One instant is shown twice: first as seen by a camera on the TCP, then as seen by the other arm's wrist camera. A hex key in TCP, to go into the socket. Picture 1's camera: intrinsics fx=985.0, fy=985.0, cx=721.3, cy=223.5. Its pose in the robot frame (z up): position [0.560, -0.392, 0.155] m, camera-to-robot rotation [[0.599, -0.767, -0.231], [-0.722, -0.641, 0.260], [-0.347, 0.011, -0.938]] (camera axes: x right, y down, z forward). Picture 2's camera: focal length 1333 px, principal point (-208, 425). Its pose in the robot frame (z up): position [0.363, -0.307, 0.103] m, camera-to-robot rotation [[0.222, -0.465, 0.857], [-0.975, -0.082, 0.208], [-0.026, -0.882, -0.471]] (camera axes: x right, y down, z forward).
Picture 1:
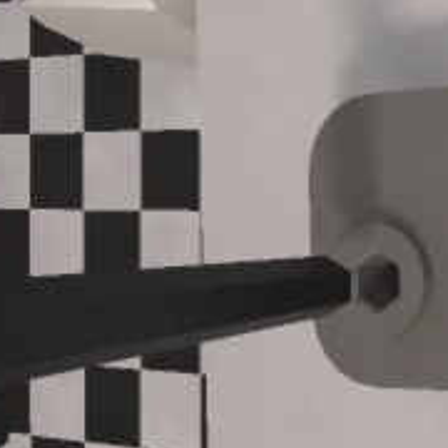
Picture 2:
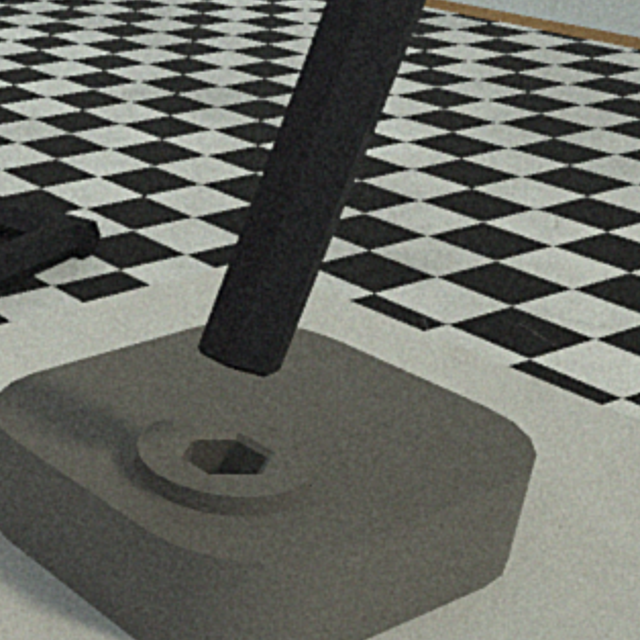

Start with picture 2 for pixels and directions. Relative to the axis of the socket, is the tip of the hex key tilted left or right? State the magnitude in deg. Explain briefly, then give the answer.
Tip at (236, 363)
30 mm back along its center line: (353, 59)
If it were straight, that would be at (281, 56)
The difference has a component of 74.5 px right
At about 11.78 px/mm, that's 74.5 / 11.78 = 6.3 mm
Its back end leans asin(6.3 / 30) = 12° that way, so its tip points left
Final answer: left, 12 degrees
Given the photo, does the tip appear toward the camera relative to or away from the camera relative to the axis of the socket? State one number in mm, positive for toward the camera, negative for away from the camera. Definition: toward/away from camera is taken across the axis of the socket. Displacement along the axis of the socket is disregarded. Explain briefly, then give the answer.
Picture 2: tip at (236, 363), socket at (224, 452)
Picture 1: tip at (326, 285), socket at (375, 281)
Let g be the gap along the axis, d the offset away from picture 2's camera, and s the offset to the right in picture 2
s ≈ 0.0 mm
In picture 2 it looks 8.9 mm out along the axis: 0.88 g + 0.47 d = 8.9
In picture 1 it looks 6.5 mm out along the axis: 0.64 g - 0.61 d - 0.47 s = 6.5
Solving: g = 10.1 mm, d = 0.0 mm
Final answer: 0.0
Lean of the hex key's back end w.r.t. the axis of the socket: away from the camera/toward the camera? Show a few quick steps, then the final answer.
If it were straight, the hex key would be seen about 65° from end-on
It's seen about 80° from end-on
Its back end leans 80 - 65 = 15° away from the camera, so its tip points toward the camera
Final answer: away
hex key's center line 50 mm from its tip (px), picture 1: (86, 320)
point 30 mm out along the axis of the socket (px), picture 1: (208, 297)
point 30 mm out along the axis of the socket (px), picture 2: (265, 167)
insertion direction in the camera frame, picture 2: [0.03, 0.88, 0.47]
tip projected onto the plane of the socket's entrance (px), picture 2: (223, 452)
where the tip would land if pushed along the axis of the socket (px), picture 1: (375, 281)
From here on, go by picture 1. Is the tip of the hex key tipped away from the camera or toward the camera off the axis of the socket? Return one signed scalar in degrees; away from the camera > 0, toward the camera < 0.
+19
